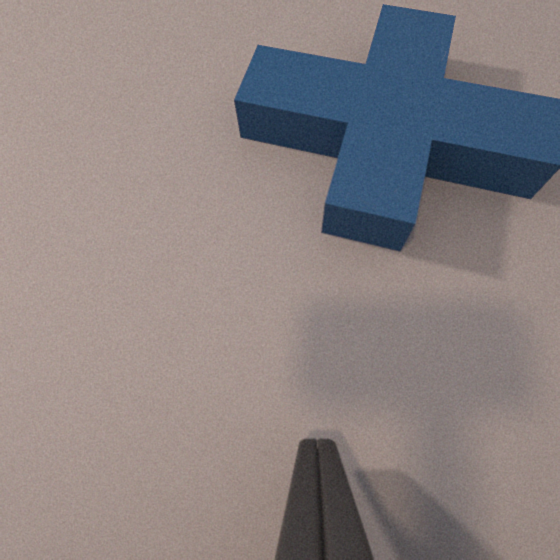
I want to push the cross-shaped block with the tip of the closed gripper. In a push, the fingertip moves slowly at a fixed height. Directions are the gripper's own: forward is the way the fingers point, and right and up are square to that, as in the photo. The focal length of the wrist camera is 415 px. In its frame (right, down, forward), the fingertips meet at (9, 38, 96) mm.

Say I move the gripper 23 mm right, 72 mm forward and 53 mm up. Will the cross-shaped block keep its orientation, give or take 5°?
Yes

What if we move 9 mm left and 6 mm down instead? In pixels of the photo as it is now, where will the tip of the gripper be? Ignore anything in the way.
(280, 458)

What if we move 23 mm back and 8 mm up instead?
(324, 528)

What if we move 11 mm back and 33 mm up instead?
(325, 372)
